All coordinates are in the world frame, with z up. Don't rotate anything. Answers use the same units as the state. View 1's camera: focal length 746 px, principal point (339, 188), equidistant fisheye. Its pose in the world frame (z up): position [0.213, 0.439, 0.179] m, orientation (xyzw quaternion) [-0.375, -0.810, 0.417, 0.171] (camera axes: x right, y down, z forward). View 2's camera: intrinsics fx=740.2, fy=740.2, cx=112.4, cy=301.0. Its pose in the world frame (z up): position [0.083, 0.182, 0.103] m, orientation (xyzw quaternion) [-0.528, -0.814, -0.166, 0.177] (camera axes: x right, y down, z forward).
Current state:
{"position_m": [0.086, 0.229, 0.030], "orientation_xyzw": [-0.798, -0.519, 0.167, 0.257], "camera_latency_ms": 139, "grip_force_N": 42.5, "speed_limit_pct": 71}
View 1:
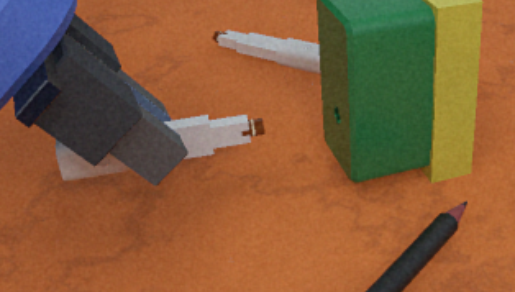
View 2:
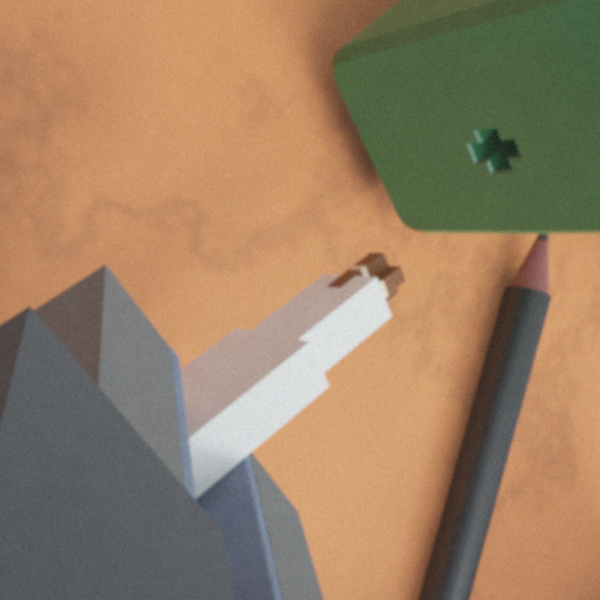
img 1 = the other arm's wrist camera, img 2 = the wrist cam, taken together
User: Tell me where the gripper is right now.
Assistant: [0.086, 0.229, 0.030]
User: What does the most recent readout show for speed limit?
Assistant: 71%
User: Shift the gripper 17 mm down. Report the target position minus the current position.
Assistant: [0.000, 0.000, -0.017]
